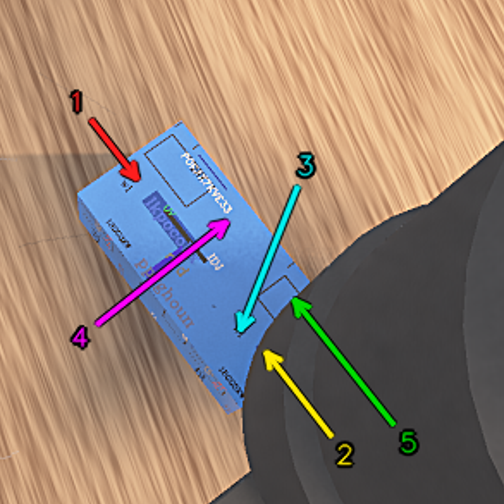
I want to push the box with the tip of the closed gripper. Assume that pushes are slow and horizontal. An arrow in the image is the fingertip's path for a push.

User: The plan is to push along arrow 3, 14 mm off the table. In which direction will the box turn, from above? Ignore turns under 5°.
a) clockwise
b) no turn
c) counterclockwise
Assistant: a
